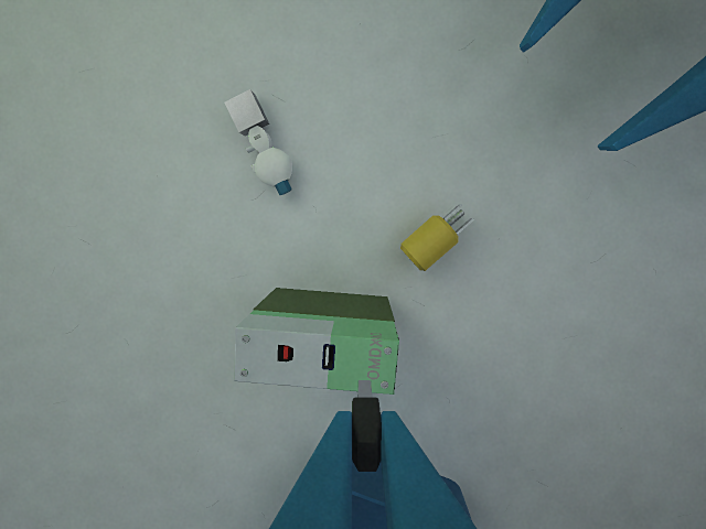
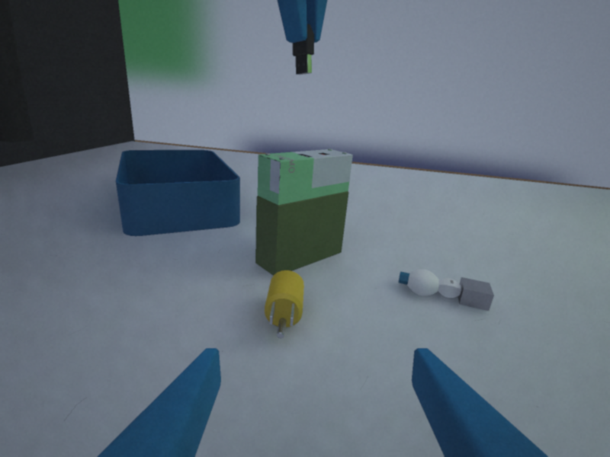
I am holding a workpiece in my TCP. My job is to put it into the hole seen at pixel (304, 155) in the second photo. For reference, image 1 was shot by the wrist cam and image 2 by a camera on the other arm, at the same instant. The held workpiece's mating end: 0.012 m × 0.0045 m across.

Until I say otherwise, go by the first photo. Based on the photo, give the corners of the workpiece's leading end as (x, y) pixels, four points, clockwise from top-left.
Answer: (358, 380), (370, 380), (370, 410), (357, 410)

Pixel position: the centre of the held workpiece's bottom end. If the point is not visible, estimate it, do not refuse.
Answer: (364, 395)

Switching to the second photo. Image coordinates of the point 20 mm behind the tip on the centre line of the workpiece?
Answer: (303, 42)

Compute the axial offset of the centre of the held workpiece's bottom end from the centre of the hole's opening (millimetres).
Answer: 61.5 mm

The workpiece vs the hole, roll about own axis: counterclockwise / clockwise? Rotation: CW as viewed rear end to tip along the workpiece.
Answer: Counterclockwise

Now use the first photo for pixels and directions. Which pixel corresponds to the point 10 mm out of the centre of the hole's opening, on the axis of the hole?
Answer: (327, 364)

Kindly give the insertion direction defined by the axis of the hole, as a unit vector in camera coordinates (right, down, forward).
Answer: [0.02, -0.14, 0.99]

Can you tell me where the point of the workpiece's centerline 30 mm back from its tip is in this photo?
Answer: (367, 455)

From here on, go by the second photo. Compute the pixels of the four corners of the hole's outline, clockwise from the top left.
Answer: (297, 154), (302, 154), (311, 156), (307, 157)

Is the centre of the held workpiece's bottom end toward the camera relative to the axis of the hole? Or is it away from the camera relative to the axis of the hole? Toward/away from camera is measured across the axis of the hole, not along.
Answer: Toward

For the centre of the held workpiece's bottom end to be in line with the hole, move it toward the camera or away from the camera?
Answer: Away

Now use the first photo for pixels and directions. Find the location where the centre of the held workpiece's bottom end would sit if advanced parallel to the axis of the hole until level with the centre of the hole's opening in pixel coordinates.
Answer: (363, 338)

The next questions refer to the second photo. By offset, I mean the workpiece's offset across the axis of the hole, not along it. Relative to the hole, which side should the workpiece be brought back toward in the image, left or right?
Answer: Right

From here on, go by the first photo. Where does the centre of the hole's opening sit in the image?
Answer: (328, 357)

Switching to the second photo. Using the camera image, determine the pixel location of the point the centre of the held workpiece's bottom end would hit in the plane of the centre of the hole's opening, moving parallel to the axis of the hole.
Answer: (298, 159)

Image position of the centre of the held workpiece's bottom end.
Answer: (303, 73)

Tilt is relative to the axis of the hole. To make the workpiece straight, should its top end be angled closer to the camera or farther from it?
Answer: It should be angled closer to the camera.

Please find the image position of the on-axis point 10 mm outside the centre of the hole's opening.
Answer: (305, 143)

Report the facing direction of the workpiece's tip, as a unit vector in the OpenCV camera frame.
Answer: [0.02, 0.95, 0.32]

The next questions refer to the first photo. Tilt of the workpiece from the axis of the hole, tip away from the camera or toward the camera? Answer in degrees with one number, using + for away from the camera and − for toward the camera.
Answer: -6

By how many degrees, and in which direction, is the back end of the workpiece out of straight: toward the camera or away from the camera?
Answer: 6°, away from the camera
